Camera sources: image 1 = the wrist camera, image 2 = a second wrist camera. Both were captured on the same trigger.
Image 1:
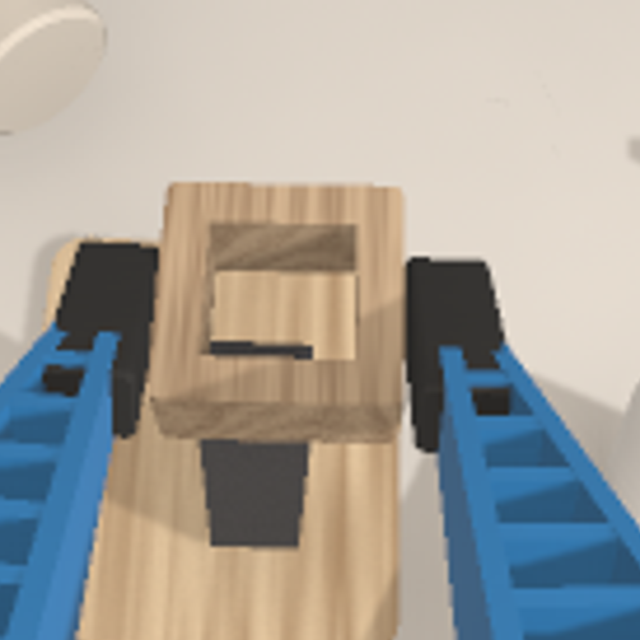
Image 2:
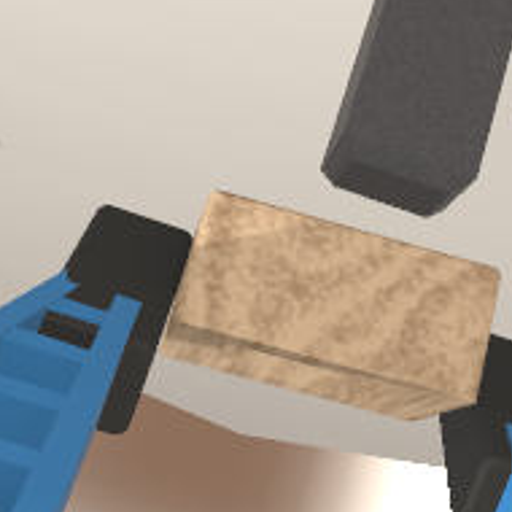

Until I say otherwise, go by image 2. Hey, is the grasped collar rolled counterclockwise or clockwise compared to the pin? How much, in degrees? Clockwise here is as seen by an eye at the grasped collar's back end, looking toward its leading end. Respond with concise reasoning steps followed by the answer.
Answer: Across its leading end, its midline runs from [200, 218] to [467, 292]
Matched to the pin, that would run from [200, 218] to [467, 292]
So it's rolled about 0°
Final answer: 0°

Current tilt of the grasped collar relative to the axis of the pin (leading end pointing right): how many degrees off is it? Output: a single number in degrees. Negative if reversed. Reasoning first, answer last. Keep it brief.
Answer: Leading end at [335, 255]
10 mm back along its center line: [307, 366]
If it were straight, that would be at [301, 364]
The difference has a component of 5.8 px right
At about 11.46 px/mm, that's 5.8 / 11.46 = 0.5 mm
Its back end leans asin(0.5 / 10) = 3° that way, so its leading end points left
Final answer: -3

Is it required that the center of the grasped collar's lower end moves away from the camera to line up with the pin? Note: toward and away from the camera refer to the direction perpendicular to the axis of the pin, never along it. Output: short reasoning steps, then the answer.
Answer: Image 2: leading end at [335, 255], pin at [390, 190]
Image 1: leading end at [283, 334], pin at [257, 387]
Let g be the gap along the axis, d the offset away from image 2's camera, and s the offset to the right in image 2
s ≈ -3.1 mm
In image 2 it looks 7.0 mm out along the axis: 0.95 g + 0.3 d = 7.0
In image 1 it looks 5.7 mm out along the axis: 0.36 g + 0.93 d - 0.07 s = 5.7
Solving: g = 6.3 mm, d = 3.5 mm
Final answer: No

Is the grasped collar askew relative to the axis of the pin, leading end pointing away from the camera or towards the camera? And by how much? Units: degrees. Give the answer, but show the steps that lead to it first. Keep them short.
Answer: Leading end at [335, 255]
10 mm back along its center line: [307, 366]
If it were straight, that would be at [301, 364]
The difference has a component of 0.8 px away from the camera
At about 2.0 px/mm, that's 0.8 / 2.0 = 0.4 mm
Its back end leans asin(0.4 / 10) = 2° that way, so its leading end points towards the camera
Final answer: 2° towards

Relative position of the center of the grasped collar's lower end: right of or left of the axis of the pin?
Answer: Left

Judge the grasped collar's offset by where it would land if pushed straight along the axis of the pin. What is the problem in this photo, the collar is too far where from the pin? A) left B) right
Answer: A

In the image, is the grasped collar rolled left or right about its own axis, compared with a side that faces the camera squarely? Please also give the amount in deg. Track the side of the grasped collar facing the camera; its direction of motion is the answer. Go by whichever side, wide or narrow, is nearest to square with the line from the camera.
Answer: 7° right
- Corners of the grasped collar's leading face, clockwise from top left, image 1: [177, 231], [399, 236], [400, 444], [158, 438]
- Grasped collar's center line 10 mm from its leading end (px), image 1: [280, 292]
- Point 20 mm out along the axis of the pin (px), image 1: [257, 313]
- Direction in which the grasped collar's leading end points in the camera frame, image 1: [-0.01, 0.66, 0.76]
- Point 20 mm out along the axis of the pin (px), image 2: [325, 411]
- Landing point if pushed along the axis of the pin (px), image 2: [355, 191]
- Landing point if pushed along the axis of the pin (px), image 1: [282, 357]

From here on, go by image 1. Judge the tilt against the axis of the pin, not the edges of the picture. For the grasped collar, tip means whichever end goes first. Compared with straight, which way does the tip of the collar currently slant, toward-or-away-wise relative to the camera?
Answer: Toward the camera

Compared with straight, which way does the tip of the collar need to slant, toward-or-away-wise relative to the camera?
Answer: Away from the camera

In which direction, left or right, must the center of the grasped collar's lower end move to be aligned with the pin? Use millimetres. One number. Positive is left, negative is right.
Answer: 2.7

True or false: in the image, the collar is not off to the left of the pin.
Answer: True
